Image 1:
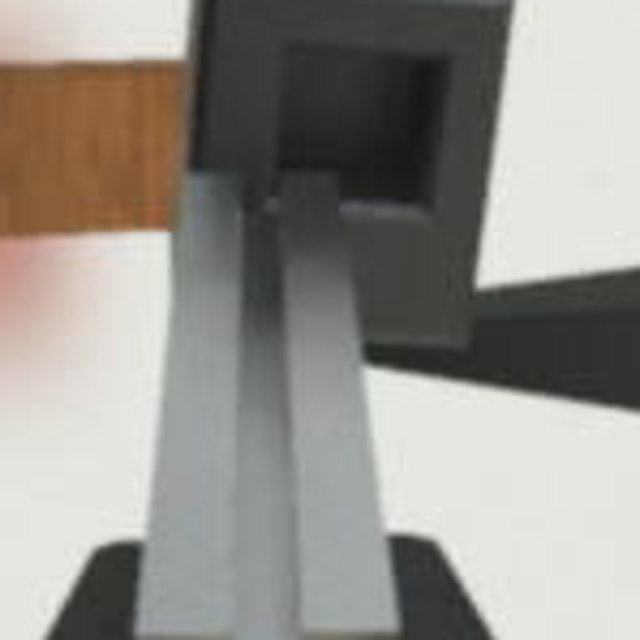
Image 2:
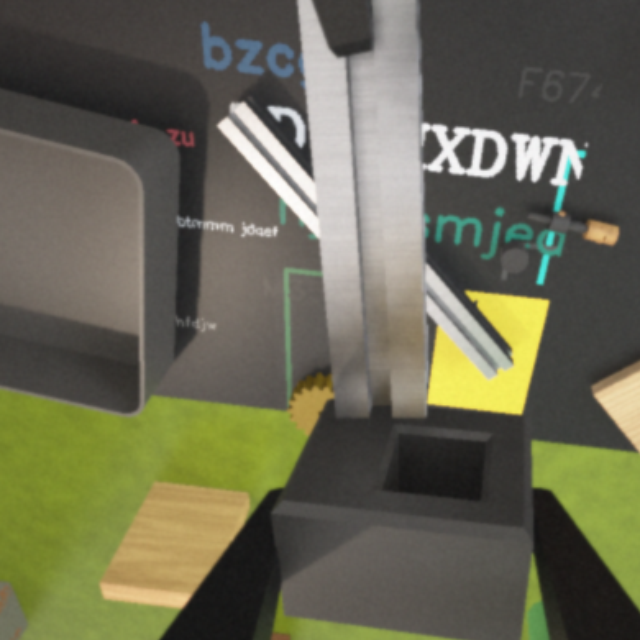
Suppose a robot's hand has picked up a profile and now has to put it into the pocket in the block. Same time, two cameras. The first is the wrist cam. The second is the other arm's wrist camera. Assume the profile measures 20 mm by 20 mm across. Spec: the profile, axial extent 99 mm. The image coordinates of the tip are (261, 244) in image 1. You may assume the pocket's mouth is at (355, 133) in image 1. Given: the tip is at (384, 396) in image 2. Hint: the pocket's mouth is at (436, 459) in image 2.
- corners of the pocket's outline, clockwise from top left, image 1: (286, 53), (440, 64), (422, 210), (272, 201)
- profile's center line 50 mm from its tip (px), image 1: (264, 429)
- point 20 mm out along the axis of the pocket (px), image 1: (376, 179)
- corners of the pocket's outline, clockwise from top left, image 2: (398, 427), (486, 436), (481, 496), (381, 485)
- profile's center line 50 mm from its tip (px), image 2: (372, 180)
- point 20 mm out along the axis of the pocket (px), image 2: (439, 382)
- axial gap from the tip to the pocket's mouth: 7.5 mm
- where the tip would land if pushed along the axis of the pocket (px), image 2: (385, 422)
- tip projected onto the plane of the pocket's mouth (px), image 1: (256, 224)

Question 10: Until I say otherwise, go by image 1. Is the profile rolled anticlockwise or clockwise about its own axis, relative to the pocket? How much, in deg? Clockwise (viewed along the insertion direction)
anticlockwise, 6 degrees

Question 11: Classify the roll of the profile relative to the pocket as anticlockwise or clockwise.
anticlockwise

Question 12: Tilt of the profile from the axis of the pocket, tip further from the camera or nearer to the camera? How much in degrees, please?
nearer, 1 degree

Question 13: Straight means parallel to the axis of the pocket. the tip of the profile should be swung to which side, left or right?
left

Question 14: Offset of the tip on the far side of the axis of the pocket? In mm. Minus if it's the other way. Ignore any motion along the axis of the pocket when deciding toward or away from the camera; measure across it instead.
8.3

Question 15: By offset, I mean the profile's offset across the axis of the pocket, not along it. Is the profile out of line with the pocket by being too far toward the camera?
No

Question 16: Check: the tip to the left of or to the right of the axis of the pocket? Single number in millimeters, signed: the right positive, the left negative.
-16.6

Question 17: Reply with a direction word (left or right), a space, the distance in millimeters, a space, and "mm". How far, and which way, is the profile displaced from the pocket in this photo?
left 16.6 mm
